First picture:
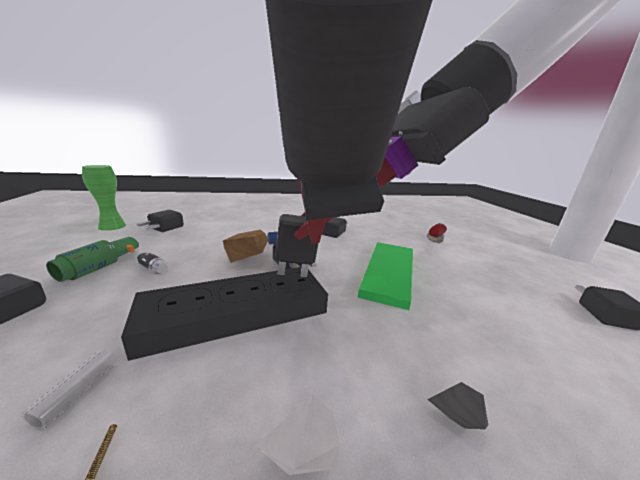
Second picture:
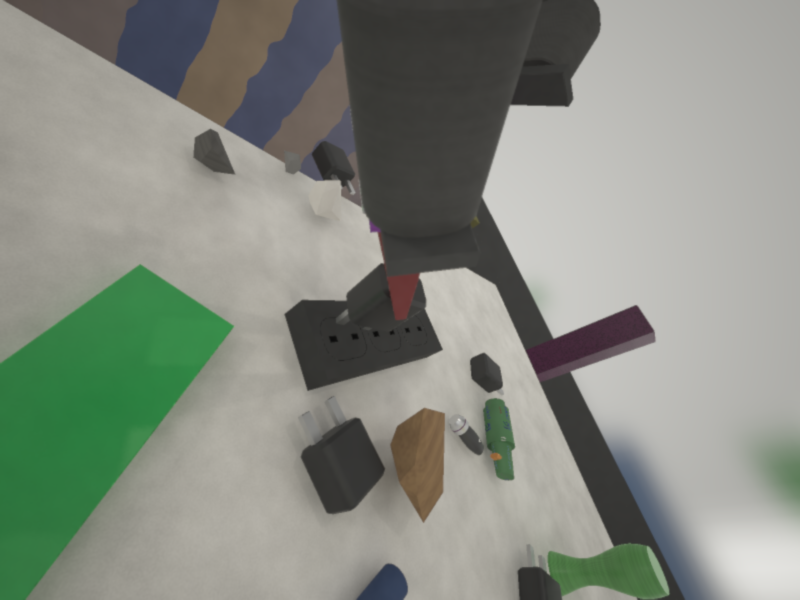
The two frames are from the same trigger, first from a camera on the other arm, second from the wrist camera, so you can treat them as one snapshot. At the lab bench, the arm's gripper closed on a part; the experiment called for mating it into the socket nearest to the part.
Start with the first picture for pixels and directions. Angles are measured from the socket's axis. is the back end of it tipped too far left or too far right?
right
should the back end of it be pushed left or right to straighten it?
left
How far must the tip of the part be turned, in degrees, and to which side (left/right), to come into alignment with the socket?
6 degrees, right
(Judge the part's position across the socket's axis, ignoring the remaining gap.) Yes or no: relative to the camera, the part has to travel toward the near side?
No
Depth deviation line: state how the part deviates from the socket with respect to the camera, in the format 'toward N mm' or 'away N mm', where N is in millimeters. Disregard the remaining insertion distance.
toward 5 mm
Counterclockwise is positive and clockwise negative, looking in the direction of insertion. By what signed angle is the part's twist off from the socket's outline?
-18°
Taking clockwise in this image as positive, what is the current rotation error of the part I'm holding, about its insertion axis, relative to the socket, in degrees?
+18°
